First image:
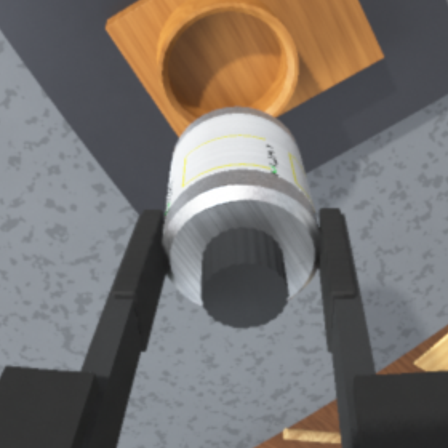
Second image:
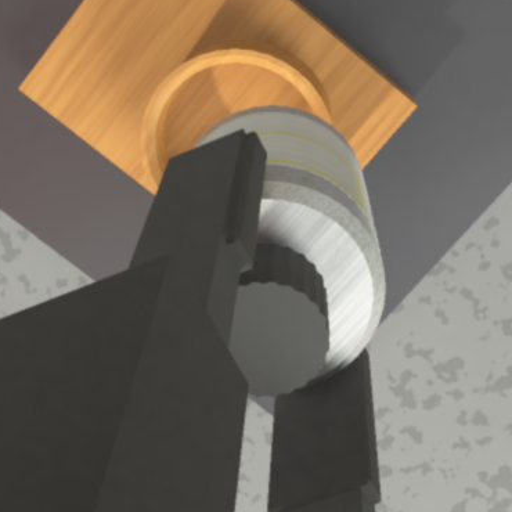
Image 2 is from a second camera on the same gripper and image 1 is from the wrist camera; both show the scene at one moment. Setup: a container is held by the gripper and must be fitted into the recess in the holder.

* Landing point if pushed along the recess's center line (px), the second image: (285, 142)
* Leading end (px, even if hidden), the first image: (236, 162)
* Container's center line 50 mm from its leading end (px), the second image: (265, 318)
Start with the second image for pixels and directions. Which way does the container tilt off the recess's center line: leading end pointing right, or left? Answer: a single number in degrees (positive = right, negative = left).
-2.7
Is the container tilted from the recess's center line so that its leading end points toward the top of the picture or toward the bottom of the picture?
Up
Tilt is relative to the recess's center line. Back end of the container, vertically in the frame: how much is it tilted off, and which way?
5.4°, down
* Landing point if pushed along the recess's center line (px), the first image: (219, 104)
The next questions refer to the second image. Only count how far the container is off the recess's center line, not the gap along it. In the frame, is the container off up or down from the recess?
up
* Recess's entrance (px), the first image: (229, 72)
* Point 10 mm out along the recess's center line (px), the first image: (232, 82)
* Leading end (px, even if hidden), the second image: (273, 189)
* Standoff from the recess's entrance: 42.1 mm
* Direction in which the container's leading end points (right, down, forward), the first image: [-0.07, -0.47, 0.88]
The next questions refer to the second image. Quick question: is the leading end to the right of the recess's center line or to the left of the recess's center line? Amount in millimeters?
Right, 11.9 mm
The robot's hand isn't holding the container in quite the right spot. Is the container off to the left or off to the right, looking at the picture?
It's off to the right.
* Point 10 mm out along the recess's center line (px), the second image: (232, 156)
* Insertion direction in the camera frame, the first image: [-0.17, -0.46, 0.87]
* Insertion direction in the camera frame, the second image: [0.04, -0.23, 0.97]
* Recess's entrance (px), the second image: (236, 147)
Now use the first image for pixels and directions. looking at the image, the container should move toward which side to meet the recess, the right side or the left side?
the right side
